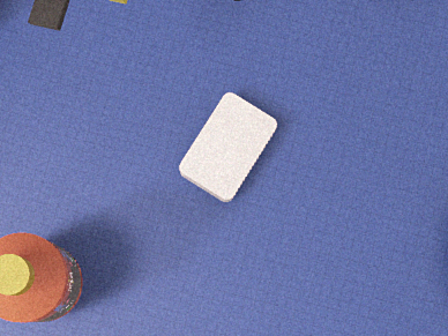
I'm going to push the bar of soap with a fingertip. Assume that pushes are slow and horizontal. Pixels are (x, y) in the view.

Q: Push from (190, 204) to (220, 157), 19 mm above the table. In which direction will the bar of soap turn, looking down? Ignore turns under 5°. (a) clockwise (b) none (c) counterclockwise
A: b
